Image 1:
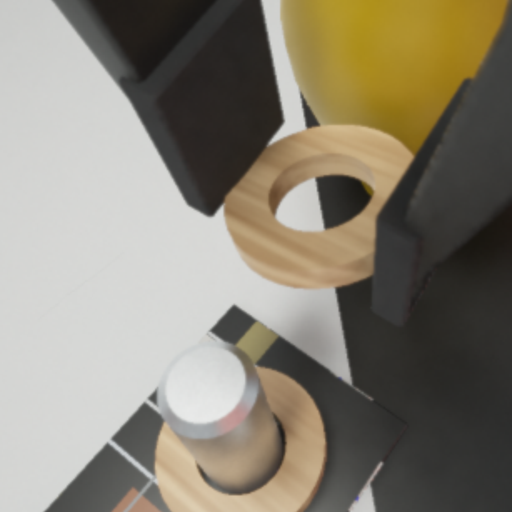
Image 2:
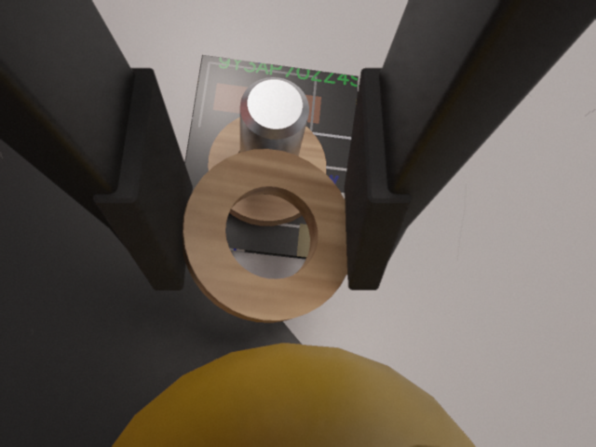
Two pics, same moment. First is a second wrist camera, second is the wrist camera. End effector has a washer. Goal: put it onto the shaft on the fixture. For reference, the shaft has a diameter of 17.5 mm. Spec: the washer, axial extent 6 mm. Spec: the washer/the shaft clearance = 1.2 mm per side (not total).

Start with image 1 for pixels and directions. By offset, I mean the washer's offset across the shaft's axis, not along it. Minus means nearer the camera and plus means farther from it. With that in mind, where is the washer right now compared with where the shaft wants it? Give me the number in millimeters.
+23.4 mm
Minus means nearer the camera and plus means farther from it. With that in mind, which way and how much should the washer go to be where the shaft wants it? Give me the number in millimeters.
-23.4 mm
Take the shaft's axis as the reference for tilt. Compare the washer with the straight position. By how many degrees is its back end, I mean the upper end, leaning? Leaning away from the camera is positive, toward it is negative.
+10°
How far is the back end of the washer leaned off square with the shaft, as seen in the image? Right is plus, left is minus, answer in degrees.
-5°
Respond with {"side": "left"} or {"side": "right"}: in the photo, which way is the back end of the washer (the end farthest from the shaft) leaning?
{"side": "left"}
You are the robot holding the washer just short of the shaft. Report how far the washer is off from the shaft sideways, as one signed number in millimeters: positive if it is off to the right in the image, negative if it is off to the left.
+28.5 mm
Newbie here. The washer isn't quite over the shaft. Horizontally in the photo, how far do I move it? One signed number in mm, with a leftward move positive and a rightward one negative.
+28.5 mm
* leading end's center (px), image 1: (327, 211)
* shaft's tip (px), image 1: (205, 383)
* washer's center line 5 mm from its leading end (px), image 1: (322, 192)
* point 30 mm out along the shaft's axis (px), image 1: (160, 302)
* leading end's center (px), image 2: (266, 238)
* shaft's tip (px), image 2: (275, 103)
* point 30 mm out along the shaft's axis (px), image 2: (284, 28)
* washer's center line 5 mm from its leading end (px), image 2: (272, 232)
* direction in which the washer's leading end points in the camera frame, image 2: [-0.29, 0.23, 0.93]
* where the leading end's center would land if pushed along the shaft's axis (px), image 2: (264, 246)
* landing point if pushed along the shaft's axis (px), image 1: (329, 232)
